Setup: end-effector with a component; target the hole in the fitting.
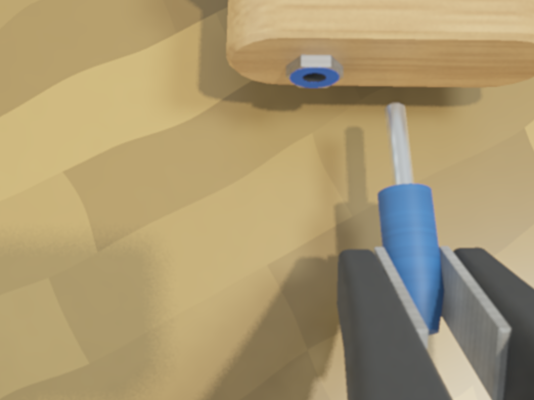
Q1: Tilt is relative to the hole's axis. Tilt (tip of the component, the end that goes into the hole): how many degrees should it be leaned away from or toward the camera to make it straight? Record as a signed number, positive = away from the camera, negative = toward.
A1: -4°
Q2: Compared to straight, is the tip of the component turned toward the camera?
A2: No
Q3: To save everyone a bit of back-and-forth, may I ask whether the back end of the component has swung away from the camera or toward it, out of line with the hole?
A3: Toward
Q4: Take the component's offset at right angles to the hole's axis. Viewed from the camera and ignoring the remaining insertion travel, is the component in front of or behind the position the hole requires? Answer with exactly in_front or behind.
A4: behind
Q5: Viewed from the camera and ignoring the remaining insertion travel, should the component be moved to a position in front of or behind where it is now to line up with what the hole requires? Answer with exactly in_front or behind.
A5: in_front
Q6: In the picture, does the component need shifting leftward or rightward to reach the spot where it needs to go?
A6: It needs shifting leftward.
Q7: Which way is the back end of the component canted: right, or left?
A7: It's canted right.
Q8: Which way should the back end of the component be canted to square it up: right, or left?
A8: It should be canted left.
